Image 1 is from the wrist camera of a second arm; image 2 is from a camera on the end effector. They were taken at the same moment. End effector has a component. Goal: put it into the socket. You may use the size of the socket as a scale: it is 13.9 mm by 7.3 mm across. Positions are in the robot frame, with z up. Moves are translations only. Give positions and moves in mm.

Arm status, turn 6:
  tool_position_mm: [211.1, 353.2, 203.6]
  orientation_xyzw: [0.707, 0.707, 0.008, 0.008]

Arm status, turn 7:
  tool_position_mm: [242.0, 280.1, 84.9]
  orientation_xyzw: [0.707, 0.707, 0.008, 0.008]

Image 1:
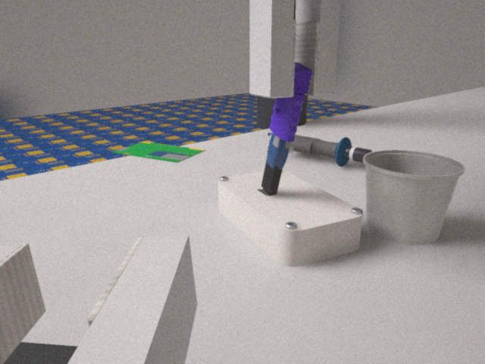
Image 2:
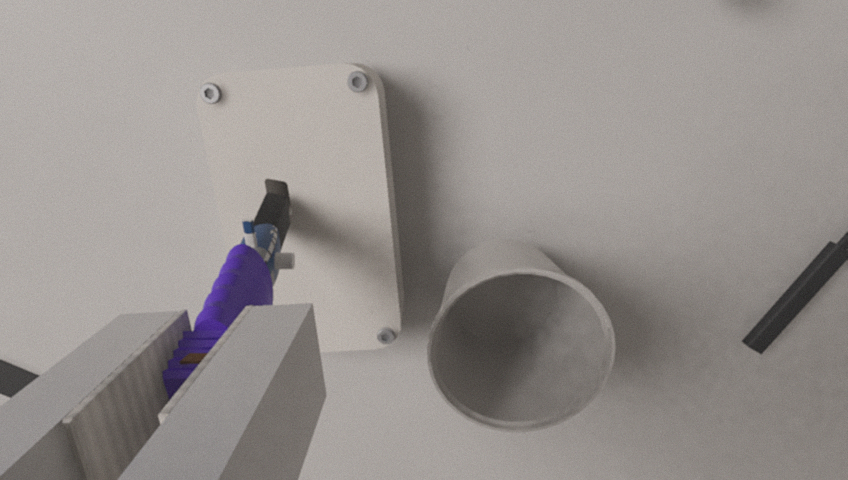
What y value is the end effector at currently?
280.1
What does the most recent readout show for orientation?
[0.707, 0.707, 0.008, 0.008]
